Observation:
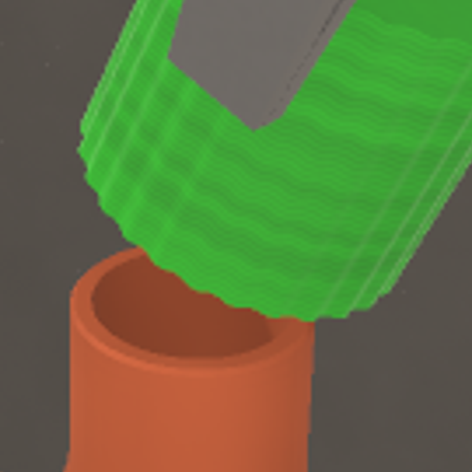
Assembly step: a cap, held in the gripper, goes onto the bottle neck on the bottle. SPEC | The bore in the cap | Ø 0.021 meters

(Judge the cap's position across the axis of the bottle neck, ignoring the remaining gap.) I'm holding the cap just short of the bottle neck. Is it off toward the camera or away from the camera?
It's off away from the camera.

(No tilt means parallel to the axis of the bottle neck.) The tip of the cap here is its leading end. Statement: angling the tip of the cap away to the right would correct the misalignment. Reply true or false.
true

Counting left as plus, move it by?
3.6 mm

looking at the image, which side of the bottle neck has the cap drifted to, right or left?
right

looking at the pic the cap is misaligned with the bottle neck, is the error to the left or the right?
to the right

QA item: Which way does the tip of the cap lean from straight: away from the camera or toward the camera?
The tip leans 12° away from the camera.

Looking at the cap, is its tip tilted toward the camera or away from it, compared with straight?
away
